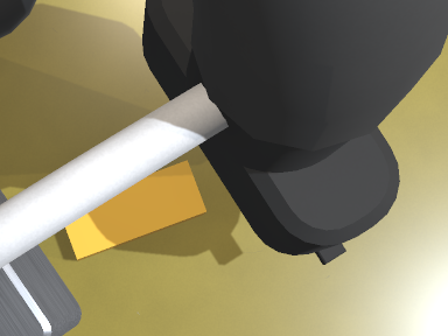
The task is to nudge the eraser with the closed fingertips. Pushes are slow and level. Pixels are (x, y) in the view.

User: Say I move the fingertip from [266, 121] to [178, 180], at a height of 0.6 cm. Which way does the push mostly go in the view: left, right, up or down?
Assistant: left

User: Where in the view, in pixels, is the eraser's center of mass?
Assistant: [132, 211]

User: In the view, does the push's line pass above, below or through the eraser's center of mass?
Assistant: Through it

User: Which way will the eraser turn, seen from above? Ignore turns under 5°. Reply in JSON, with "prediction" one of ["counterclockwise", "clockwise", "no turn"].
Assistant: {"prediction": "no turn"}
